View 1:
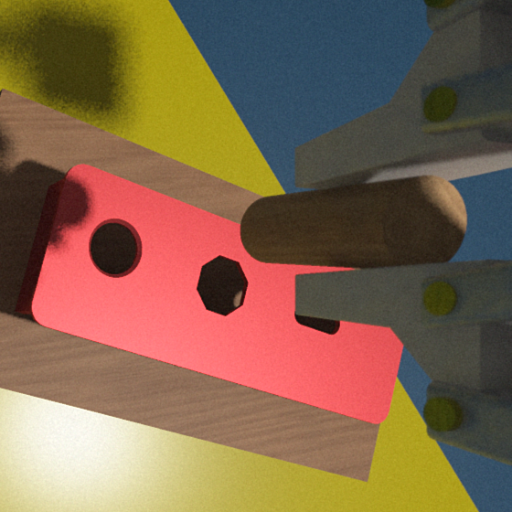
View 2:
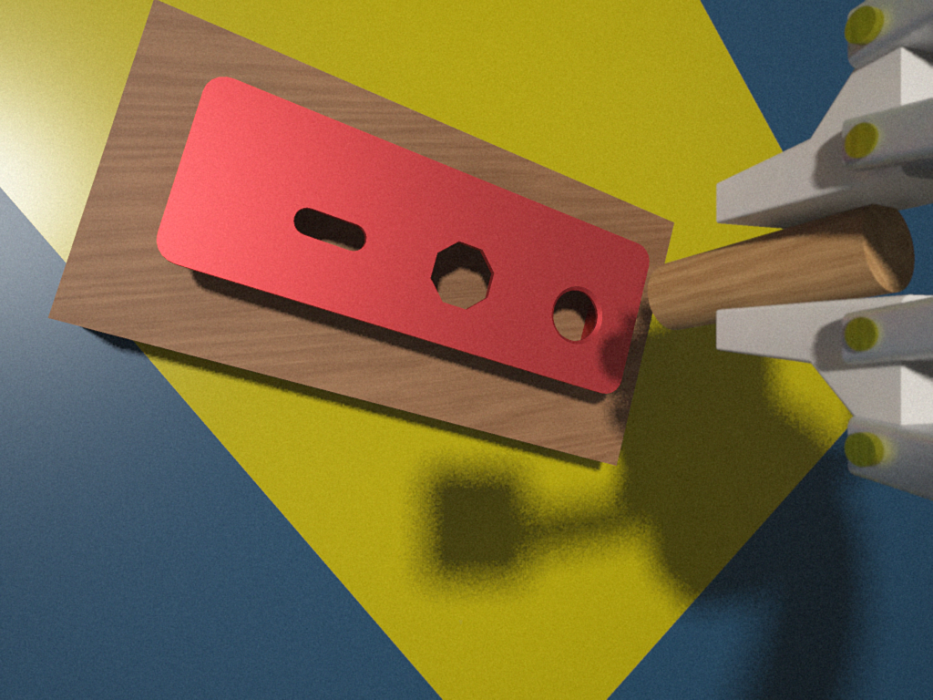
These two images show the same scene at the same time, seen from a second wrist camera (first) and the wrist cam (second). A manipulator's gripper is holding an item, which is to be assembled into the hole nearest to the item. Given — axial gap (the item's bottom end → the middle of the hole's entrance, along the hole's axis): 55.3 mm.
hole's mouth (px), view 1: (115, 248)
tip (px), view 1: (270, 229)
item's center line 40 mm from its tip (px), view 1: (407, 224)
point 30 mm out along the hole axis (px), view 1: (169, 236)
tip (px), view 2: (672, 296)
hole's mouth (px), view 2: (577, 315)
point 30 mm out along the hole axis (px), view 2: (638, 309)
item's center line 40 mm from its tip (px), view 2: (865, 252)
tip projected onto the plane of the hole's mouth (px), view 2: (548, 311)
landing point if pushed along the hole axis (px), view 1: (145, 252)
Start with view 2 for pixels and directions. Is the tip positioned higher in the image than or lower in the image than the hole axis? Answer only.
higher
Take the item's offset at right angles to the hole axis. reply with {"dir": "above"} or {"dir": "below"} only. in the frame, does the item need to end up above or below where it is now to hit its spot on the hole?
{"dir": "below"}
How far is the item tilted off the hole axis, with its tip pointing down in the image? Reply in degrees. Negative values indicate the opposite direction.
5
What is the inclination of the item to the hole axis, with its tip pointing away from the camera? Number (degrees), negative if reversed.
-9
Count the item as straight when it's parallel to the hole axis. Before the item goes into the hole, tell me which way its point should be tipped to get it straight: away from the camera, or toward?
Away
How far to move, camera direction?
9 mm away from the camera.
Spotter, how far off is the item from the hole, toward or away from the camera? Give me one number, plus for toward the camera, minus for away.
+9 mm
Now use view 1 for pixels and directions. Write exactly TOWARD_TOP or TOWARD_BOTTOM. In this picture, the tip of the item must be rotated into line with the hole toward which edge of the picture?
TOWARD_BOTTOM
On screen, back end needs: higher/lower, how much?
Higher, 4°
